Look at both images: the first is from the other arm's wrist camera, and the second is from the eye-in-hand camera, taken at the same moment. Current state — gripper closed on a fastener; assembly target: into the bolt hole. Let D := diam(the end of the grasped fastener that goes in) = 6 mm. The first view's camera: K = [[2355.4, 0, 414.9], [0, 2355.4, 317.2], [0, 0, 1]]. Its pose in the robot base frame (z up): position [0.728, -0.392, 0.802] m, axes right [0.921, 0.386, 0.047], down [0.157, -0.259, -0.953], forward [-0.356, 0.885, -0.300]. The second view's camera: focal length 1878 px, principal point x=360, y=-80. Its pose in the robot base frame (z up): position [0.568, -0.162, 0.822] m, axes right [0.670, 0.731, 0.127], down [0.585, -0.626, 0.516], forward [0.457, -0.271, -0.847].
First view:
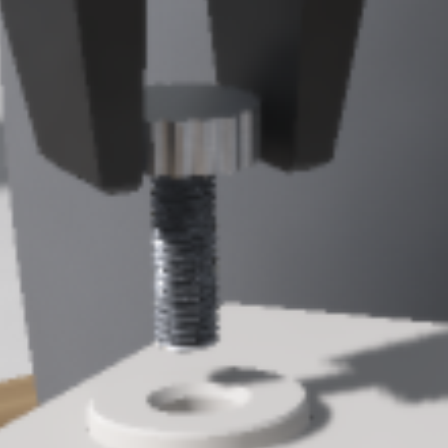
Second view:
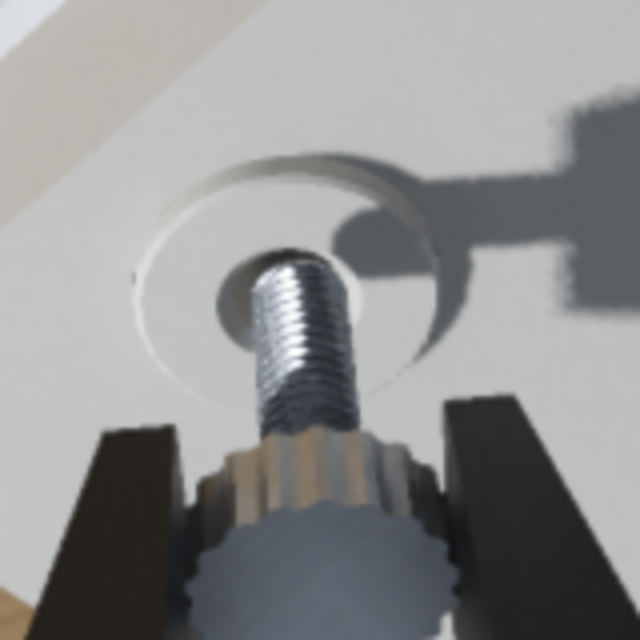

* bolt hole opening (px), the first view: x=198, y=397
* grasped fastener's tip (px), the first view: x=187, y=341
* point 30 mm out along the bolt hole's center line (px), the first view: x=183, y=68
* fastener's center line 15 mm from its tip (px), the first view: x=183, y=183
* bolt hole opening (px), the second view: x=289, y=304
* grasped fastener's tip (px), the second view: x=299, y=293
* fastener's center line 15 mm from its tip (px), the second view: x=314, y=483
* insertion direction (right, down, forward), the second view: [-0.08, -0.47, 0.88]
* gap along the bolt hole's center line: 4 mm
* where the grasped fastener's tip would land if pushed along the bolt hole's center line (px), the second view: x=296, y=252
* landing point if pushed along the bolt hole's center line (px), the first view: x=189, y=384
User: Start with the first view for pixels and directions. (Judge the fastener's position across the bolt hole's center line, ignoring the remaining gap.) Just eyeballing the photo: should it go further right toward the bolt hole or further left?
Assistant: It should go further right.
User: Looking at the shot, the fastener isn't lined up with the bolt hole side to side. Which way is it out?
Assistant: Left
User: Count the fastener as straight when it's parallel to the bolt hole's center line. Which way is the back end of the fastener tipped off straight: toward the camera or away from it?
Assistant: The back end is tipped toward the camera.
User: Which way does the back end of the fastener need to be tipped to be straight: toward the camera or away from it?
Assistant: The back end needs to be tipped away from the camera.
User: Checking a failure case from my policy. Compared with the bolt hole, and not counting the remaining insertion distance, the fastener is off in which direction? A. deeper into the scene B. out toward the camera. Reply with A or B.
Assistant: A
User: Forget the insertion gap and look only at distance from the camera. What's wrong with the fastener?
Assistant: Too far from the camera.
